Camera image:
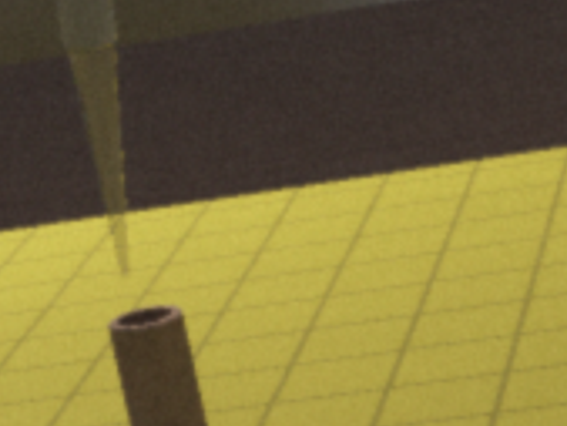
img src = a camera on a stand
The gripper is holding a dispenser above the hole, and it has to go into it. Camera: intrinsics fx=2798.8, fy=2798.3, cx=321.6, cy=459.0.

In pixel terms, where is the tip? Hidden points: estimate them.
x=125, y=275
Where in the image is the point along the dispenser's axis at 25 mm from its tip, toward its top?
x=107, y=153
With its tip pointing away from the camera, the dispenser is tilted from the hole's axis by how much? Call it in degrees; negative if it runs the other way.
+6
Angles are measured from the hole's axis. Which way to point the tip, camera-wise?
Toward the camera.
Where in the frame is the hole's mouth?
x=144, y=316
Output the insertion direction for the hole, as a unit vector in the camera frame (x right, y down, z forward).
[0.19, 0.93, 0.32]
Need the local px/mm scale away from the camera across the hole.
1.4
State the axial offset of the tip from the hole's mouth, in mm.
6.6
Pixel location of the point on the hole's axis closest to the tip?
x=137, y=284
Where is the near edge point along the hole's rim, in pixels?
x=146, y=324
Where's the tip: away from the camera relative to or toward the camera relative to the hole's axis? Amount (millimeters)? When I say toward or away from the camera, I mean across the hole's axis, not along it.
Hard to tell from this view: probably between 1.0 mm away and 11.0 mm away. I'd look again from closer, or from another side.
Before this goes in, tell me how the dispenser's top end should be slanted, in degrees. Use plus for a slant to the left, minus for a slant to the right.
+4°
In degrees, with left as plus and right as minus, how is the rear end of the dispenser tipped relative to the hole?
-4°
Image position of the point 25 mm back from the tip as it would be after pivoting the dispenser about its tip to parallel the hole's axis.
x=98, y=151
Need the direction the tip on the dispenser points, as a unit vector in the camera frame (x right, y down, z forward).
[0.11, 0.91, 0.41]
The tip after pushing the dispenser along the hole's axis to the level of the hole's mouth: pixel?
x=132, y=307
